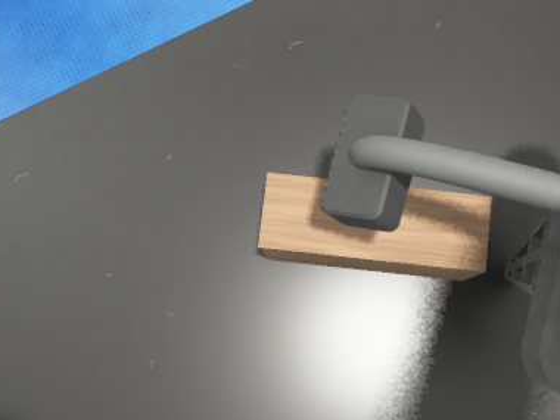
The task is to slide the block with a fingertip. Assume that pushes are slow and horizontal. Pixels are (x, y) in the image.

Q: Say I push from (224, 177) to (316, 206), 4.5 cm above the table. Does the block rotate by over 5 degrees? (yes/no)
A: no
